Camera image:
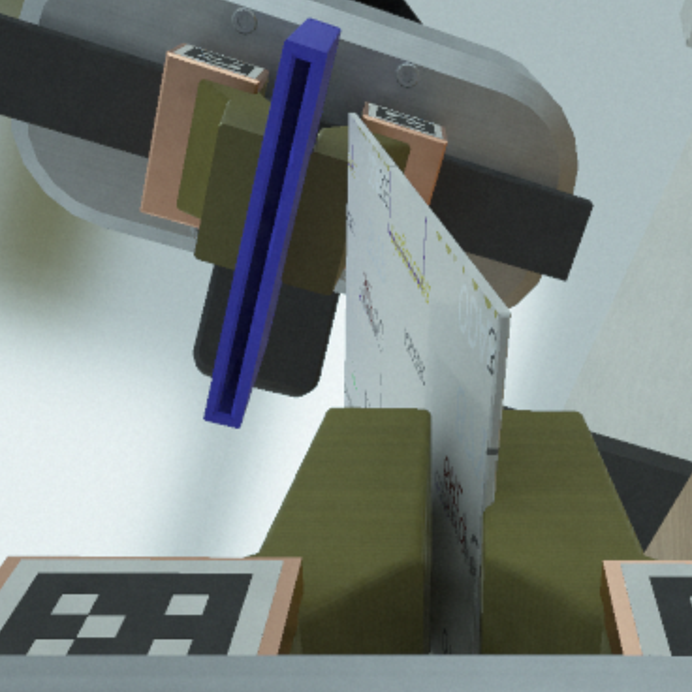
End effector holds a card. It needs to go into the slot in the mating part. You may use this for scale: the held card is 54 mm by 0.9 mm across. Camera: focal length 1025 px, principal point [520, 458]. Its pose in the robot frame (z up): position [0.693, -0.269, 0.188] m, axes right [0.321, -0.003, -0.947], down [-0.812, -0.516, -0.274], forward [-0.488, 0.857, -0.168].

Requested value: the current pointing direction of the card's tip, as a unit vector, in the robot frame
[-0.14, 0.96, 0.22]
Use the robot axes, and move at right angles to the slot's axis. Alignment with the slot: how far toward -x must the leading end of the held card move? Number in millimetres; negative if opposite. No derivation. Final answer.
-3.1
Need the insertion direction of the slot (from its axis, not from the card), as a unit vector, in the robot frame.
[-0.09, 0.99, 0.08]
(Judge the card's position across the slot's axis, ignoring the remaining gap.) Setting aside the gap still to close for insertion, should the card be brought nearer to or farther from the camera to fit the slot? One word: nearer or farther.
nearer
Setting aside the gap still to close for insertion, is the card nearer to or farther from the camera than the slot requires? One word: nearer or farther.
farther
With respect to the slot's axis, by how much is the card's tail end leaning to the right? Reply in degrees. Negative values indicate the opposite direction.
9
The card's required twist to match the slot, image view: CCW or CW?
CW
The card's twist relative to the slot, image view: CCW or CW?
CCW
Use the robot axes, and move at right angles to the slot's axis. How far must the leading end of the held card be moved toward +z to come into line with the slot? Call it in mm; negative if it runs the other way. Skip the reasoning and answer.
14.0
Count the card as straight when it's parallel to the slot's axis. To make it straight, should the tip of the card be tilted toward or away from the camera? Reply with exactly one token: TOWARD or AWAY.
TOWARD
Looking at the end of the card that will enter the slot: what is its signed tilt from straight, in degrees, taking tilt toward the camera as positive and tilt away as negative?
-3°
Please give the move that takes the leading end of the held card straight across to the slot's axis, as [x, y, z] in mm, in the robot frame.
[3.1, -0.8, 14.0]
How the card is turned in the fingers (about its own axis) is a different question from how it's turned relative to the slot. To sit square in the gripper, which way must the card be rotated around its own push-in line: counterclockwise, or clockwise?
It must be rotated counterclockwise, by 3 degrees.
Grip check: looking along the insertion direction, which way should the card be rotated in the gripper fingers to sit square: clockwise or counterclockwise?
Counterclockwise
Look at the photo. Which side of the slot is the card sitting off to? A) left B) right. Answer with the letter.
B
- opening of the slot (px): [260, 250]
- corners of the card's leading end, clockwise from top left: [348, 122], [355, 123], [348, 453], [342, 453]
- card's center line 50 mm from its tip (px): [402, 444]
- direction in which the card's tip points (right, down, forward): [-0.26, -0.45, 0.86]
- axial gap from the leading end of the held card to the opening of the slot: 1.9 mm
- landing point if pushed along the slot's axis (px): [349, 296]
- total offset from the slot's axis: 14.4 mm
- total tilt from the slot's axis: 9°
